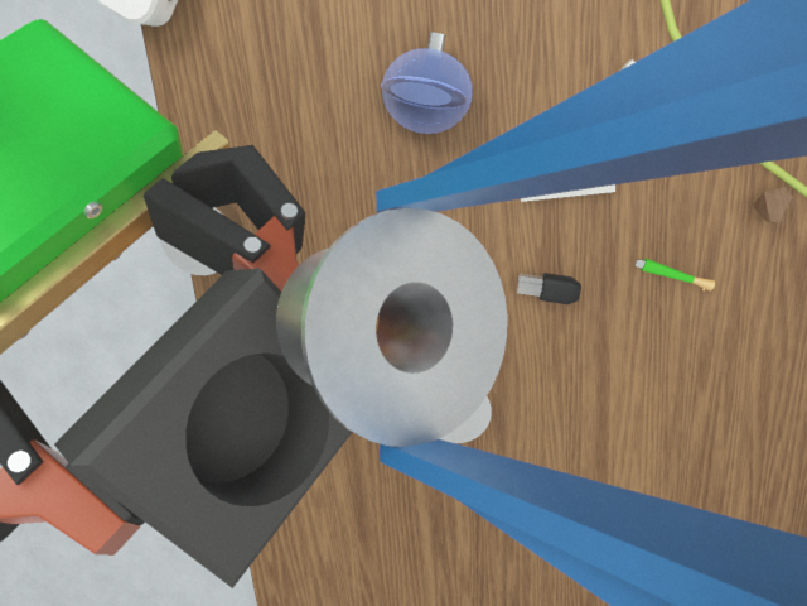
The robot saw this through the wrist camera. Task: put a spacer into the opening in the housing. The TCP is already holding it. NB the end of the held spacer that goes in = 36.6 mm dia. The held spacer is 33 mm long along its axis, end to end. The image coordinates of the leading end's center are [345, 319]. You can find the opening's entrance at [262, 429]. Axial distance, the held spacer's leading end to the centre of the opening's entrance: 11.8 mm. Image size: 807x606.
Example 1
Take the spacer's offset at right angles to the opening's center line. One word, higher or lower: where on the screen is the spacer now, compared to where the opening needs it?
higher
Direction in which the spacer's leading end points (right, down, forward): [-0.52, -0.03, 0.85]
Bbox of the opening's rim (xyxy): [186, 353, 328, 506]

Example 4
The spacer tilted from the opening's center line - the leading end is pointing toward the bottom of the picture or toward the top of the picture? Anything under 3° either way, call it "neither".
neither

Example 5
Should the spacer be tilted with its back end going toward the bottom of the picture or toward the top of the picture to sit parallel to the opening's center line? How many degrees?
2° up

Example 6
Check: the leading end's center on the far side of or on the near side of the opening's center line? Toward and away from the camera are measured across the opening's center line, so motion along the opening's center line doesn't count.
Far side

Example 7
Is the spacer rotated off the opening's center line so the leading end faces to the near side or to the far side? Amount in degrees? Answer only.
4° to the far side

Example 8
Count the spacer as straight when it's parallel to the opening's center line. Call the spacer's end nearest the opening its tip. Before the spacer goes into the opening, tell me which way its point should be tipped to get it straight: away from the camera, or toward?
Toward
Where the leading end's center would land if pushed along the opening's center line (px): [322, 318]
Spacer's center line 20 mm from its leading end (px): [385, 324]
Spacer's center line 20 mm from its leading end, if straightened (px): [391, 322]
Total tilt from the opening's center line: 5°
